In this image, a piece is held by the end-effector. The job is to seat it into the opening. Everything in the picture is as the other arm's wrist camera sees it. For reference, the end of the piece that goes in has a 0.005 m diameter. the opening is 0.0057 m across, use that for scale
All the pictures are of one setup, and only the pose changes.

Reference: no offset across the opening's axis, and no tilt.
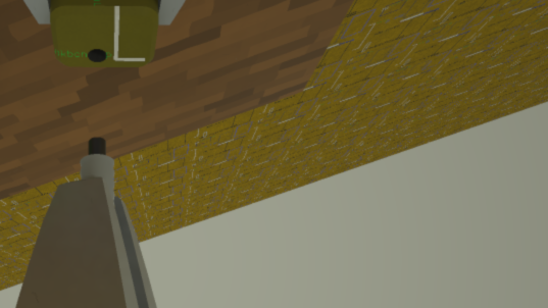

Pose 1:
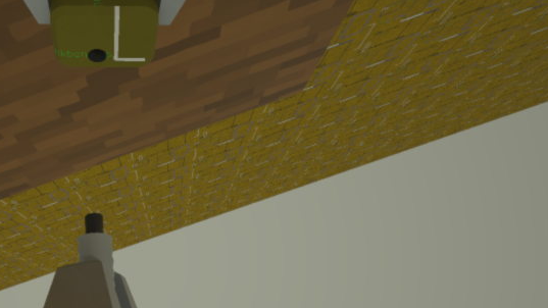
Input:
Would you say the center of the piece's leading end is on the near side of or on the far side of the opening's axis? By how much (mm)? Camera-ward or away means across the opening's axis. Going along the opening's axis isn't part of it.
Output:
Far side, 3.1 mm
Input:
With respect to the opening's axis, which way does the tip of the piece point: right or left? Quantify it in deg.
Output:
Left, 3°

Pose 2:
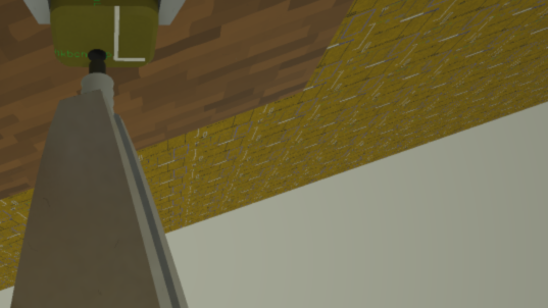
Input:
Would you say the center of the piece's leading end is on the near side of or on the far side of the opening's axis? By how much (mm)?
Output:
Far side, 0.2 mm
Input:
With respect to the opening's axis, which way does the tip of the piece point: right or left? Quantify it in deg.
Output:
0°

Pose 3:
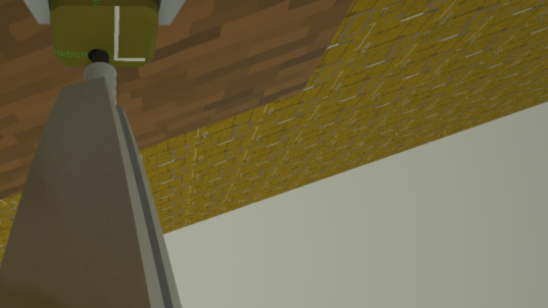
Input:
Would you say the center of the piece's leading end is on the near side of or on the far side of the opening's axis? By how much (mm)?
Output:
Near side, 0.4 mm
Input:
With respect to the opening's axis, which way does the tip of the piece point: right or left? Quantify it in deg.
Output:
Right, 1°

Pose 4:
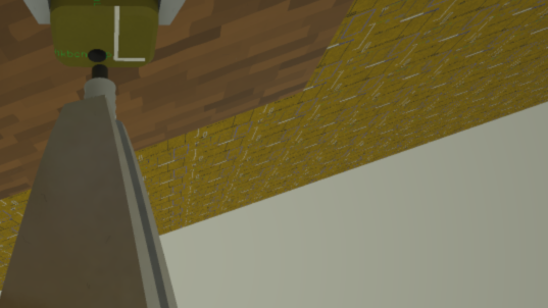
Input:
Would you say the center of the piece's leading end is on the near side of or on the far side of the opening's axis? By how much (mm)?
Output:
Far side, 2.9 mm
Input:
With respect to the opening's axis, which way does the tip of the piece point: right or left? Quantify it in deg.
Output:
0°

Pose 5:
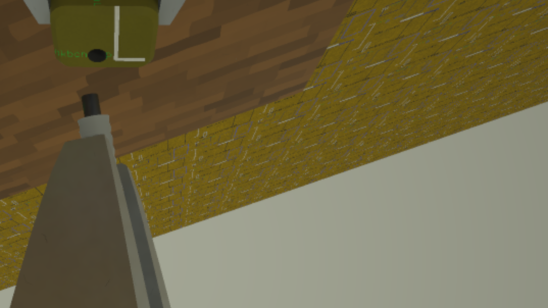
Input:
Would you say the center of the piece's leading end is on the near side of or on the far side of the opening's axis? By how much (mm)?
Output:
Far side, 1.4 mm
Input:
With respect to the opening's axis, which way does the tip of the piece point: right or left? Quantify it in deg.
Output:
Left, 10°

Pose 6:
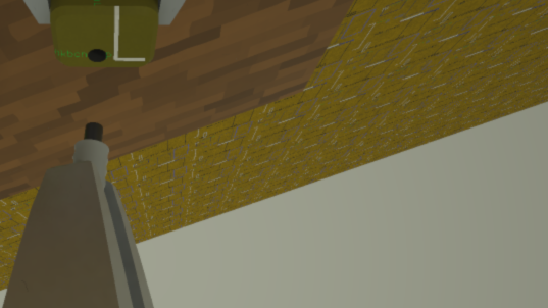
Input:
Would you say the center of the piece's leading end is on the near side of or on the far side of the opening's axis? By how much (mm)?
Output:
Near side, 2.9 mm
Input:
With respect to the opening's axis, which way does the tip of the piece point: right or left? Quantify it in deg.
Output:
Right, 6°

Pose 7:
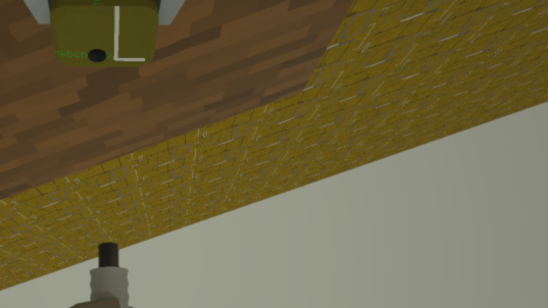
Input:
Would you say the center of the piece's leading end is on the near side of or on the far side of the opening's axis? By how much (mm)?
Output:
Near side, 6.3 mm
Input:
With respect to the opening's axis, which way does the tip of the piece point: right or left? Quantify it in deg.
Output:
Left, 1°
